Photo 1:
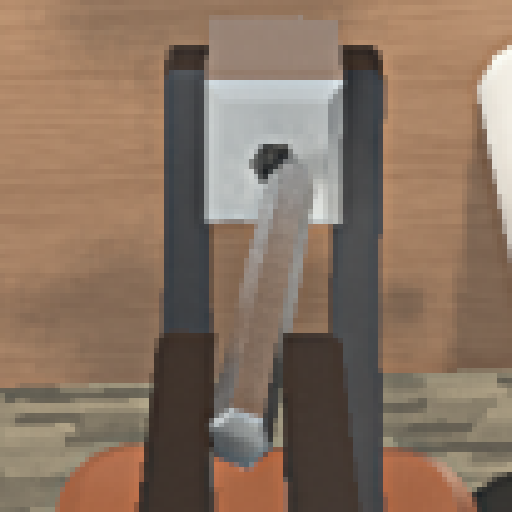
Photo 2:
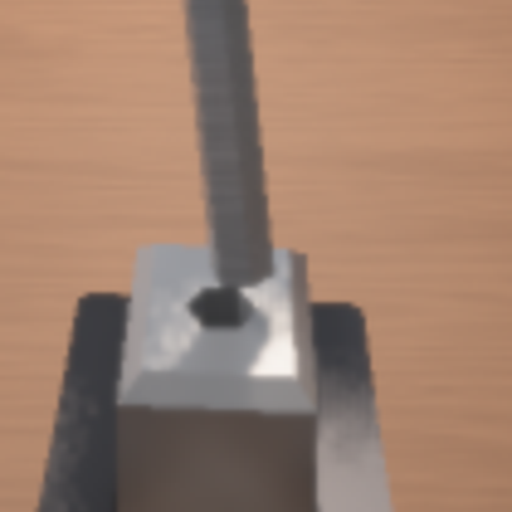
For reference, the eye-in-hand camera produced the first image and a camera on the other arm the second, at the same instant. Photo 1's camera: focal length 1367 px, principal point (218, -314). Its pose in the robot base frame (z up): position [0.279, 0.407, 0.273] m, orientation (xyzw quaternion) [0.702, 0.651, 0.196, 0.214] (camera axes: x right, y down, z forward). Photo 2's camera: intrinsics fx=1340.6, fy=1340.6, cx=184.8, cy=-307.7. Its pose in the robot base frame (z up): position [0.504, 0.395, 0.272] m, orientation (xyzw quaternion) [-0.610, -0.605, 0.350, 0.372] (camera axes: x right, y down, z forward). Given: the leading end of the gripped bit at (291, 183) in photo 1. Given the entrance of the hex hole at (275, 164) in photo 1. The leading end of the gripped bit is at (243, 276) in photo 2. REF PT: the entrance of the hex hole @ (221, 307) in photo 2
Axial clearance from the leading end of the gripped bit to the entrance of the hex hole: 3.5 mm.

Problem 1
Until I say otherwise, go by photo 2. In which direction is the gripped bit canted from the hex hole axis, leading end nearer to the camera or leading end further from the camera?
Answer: nearer

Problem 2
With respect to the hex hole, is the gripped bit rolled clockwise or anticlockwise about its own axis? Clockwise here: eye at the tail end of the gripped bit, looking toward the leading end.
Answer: clockwise

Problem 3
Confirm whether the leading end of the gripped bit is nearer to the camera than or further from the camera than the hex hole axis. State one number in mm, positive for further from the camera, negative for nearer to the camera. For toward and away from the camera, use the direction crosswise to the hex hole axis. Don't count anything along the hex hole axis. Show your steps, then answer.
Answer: Photo 2: leading end at (243, 276), hex hole at (221, 307)
Photo 1: leading end at (291, 183), hex hole at (275, 164)
Let g be the gap along the axis, d the offset away from photo 2's camera, and s the offset to the right in photo 2
s ≈ 1.9 mm
In photo 2 it looks 2.7 mm out along the axis: 0.79 g + 0.61 d - 0.01 s = 2.7
In photo 1 it looks 2.2 mm out along the axis: 0.6 g - 0.8 d + 0.03 s = 2.2
Solving: g = 3.5 mm, d = -0.1 mm
=> -0.1

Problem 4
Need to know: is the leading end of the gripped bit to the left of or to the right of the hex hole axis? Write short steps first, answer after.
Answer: Leading end at (243, 276), hex hole at (221, 307)
Gap along the axis ≈ 3.5 mm
Pushed straight in, it lands at (242, 309)
Its miss has a component of 21.0 px to the right
Scale that way ≈ 10.91 px/mm
Offset = 21.0 / 10.91 = 1.9 mm
=> right

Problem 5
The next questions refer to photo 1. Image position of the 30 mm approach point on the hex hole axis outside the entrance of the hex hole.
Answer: (279, 348)

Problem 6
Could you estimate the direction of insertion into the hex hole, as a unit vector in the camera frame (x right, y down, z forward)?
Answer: [0.02, -0.31, 0.95]

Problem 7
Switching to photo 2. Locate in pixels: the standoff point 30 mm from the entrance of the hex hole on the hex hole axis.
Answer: (228, 6)

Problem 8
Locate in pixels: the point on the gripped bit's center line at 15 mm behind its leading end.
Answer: (226, 114)

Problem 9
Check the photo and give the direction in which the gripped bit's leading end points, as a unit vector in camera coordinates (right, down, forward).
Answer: [0.10, 0.99, 0.03]

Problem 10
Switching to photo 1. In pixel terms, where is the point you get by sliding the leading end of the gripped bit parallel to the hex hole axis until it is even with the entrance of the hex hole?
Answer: (290, 165)
